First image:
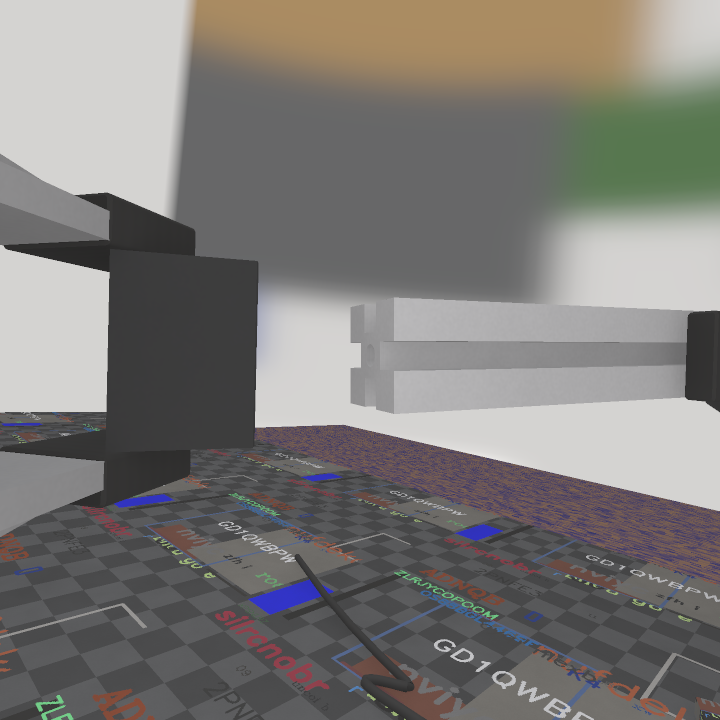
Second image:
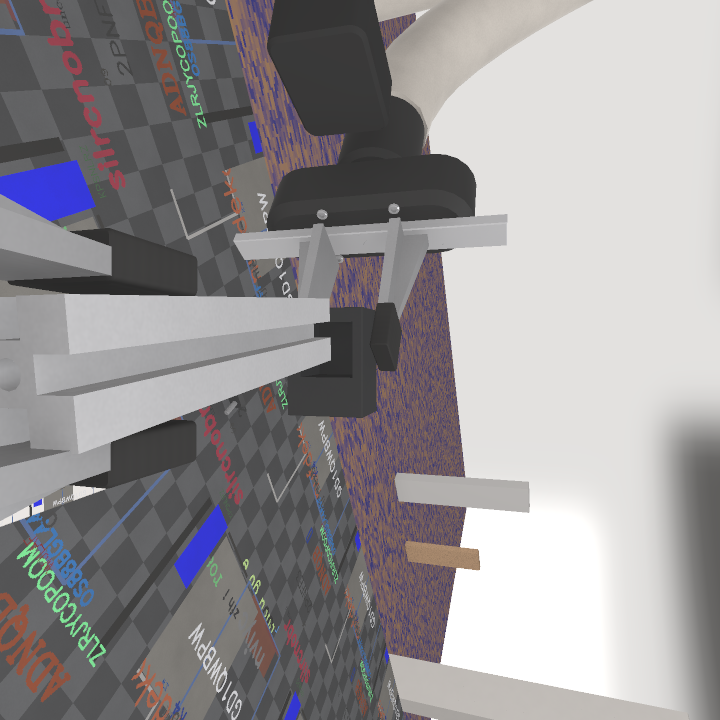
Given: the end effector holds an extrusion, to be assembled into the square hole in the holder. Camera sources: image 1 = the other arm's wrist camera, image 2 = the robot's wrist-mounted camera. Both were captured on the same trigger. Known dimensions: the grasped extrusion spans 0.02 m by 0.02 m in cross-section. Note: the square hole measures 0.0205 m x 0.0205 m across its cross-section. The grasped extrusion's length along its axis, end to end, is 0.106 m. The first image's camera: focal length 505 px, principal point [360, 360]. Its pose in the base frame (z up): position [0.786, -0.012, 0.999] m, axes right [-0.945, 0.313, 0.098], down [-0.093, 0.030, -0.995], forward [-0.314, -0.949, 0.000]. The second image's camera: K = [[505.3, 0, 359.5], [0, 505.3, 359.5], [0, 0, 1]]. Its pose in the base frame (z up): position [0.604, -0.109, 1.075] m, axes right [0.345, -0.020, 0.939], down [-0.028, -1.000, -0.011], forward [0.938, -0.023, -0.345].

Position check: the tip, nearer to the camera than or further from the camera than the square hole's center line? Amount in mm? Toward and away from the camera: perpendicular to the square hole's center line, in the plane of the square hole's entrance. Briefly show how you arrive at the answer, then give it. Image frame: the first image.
The first image: tip at [370, 355], square hole at [247, 349]
The second image: tip at [301, 329], square hole at [326, 349]
Let g be the gap along the axis, d the offset away from the first image's camera, and s the offset downward in the first image
s ≈ 0.5 mm
In the first image it looks 22.8 mm out along the axis: 1.0 g - 0.1 d = 22.8
In the second image it looks -6.8 mm across the axis (down is positive): 1.0 d - 0.01 s = -6.8
Solving: g = 22.1 mm, d = -6.8 mm
Answer: 6.8 mm nearer

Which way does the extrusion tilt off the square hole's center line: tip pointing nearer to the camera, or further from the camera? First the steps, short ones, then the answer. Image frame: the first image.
Tip at [370, 355]
50 mm back along its center line: [569, 354]
If it were straight, that would be at [583, 361]
The difference has a component of 13.6 px further from the camera
At about 3.2 px/mm, that's 13.6 / 3.2 = 4.2 mm
Its rear end leans asin(4.2 / 50) = 5° that way, so its tip points nearer to the camera
Answer: nearer

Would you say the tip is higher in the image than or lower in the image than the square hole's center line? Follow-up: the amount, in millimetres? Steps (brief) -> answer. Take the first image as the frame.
Tip at [370, 355], square hole at [247, 349]
Gap along the axis ≈ 22.3 mm
Pushed straight in, it lands at [250, 352]
Its miss has a component of 2.9 px toward the bottom of the picture
Scale that way ≈ 5.48 px/mm
Offset = 2.9 / 5.48 = 0.5 mm
Answer: 0.5 mm lower

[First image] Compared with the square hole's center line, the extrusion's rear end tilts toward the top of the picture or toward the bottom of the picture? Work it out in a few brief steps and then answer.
Tip at [370, 355]
50 mm back along its center line: [569, 354]
If it were straight, that would be at [583, 361]
The difference has a component of 6.4 px toward the top of the picture
At about 4.45 px/mm, that's 6.4 / 4.45 = 1.4 mm
Its rear end leans asin(1.4 / 50) = 2° that way, so its tip points toward the bottom of the picture
Answer: up

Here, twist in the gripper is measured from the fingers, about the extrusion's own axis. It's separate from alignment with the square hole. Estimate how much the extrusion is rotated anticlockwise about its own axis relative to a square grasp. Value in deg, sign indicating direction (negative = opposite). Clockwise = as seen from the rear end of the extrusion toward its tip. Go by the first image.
0

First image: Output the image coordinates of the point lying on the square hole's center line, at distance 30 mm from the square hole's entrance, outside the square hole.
[394, 353]

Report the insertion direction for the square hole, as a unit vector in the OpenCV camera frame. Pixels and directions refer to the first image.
[-0.95, -0.02, -0.31]

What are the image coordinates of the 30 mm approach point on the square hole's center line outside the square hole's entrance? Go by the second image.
[293, 350]

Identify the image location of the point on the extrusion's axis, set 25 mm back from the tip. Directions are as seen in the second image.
[269, 334]

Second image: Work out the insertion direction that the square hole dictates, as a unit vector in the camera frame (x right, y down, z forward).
[0.28, -0.03, 0.96]

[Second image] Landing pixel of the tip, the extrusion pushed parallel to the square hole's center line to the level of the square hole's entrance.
[324, 331]

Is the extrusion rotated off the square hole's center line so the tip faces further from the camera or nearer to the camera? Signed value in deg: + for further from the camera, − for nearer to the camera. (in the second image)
2

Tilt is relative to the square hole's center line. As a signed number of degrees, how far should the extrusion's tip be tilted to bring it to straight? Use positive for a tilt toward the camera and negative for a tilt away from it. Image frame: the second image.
+2°
